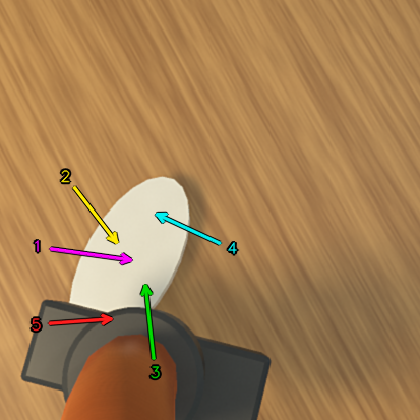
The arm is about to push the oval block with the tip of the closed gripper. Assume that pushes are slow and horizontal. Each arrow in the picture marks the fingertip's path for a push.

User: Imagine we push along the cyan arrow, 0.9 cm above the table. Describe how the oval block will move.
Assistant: It slides, and turns counterclockwise by about 25° (seen from above).

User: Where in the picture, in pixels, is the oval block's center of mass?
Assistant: (131, 261)

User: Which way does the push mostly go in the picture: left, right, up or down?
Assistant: left

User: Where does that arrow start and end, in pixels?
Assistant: From (219, 243) to (157, 214)
